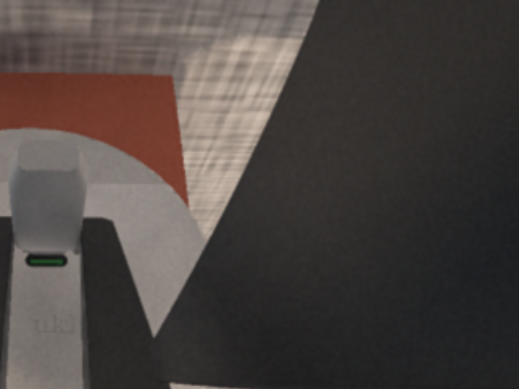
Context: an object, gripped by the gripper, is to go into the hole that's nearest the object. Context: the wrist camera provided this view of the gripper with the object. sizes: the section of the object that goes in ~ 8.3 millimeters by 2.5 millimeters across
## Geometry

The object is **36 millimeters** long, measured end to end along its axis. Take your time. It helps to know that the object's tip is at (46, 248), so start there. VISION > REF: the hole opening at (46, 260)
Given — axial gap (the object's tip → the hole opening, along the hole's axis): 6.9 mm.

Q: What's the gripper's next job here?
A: It's lined up and straight, so slide it straight in.
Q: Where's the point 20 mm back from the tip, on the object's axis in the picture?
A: (47, 205)
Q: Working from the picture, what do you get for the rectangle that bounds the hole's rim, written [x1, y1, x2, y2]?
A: [25, 253, 67, 267]
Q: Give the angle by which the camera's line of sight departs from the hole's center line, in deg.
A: 20
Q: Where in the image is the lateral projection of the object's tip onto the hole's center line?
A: (46, 248)
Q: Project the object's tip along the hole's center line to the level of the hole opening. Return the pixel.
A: (46, 260)
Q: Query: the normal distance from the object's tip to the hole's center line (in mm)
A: 0.1
